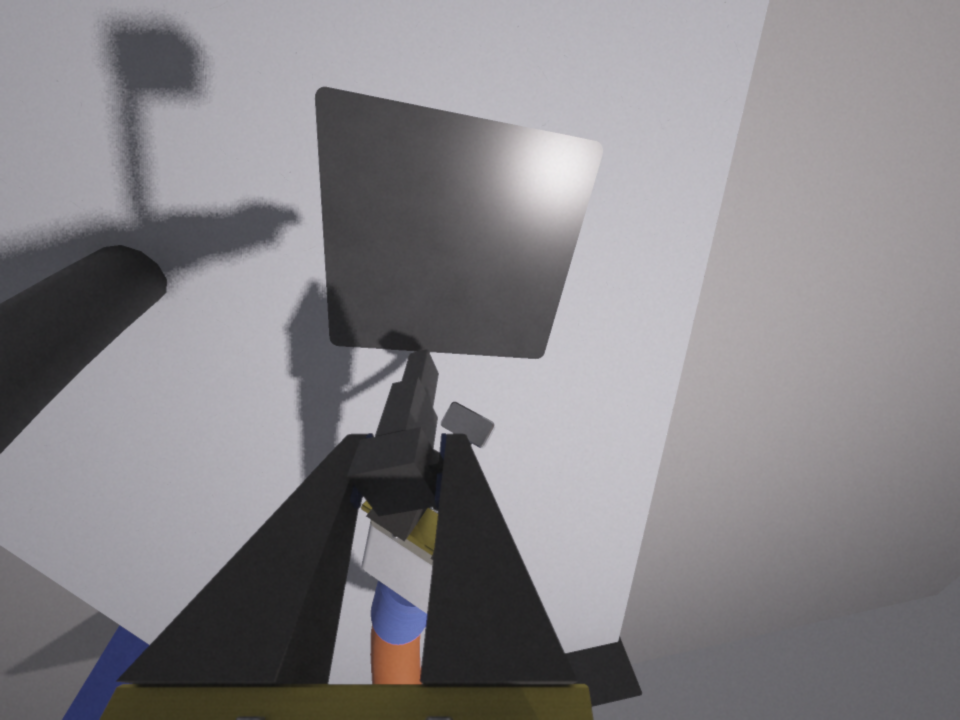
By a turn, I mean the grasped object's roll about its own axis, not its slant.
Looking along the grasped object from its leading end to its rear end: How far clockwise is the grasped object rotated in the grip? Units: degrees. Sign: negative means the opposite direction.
+16
